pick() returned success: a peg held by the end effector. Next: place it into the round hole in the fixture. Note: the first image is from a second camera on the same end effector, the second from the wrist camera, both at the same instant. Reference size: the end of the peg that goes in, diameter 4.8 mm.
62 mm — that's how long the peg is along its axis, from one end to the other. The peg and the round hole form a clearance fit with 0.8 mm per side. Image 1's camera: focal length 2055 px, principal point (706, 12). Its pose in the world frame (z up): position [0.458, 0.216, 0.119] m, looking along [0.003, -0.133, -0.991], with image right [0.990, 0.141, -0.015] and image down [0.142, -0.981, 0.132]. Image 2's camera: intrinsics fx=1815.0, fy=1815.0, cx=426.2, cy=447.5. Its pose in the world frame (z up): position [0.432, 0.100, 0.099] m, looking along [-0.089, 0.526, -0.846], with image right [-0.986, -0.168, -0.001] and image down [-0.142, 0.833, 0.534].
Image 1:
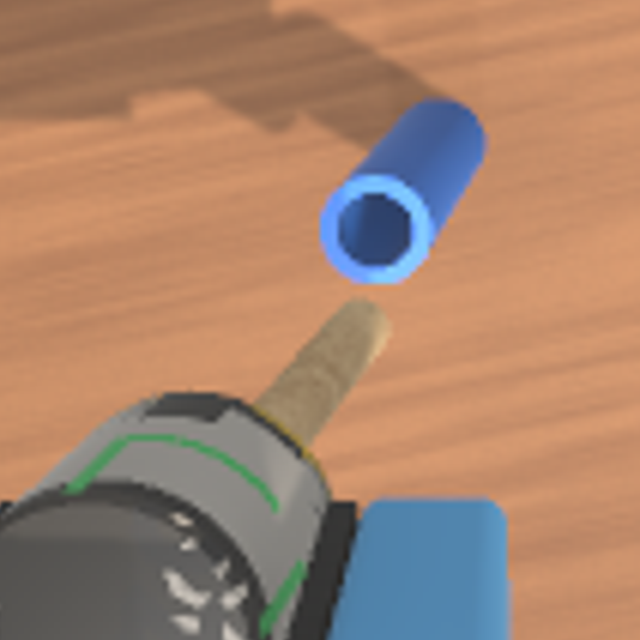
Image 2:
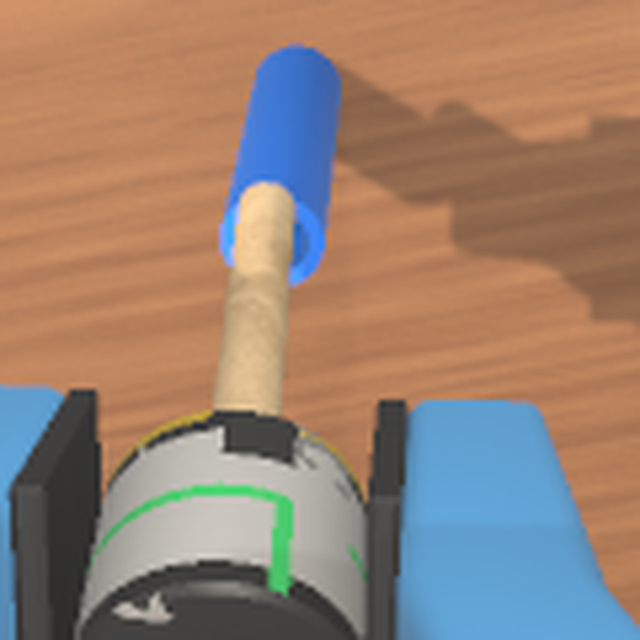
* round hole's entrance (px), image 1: (375, 230)
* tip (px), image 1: (360, 328)
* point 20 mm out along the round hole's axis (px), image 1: (327, 295)
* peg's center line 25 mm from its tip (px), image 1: (281, 425)
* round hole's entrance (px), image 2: (272, 241)
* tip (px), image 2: (267, 208)
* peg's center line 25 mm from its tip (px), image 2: (251, 361)
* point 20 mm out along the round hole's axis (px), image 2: (254, 351)
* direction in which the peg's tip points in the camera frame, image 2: [-0.03, -0.55, 0.83]
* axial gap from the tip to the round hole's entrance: 6.8 mm
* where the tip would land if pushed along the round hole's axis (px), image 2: (272, 175)
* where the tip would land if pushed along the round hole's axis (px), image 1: (375, 304)
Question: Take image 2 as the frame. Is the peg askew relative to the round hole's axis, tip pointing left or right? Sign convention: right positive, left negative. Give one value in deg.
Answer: -2
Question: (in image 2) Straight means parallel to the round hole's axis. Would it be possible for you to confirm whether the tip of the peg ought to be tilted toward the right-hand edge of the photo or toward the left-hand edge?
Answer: It ought to be tilted toward the right-hand edge.
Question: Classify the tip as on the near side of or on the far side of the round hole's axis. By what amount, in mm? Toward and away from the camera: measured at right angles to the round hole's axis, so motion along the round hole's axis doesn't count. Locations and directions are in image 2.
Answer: near side, 6.3 mm
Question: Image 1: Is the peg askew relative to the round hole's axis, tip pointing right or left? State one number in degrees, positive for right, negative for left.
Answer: +2
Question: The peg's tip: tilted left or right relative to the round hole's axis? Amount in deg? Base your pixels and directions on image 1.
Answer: right, 2°
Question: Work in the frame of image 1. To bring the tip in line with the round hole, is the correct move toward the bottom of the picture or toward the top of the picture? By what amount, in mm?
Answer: up, 6.3 mm
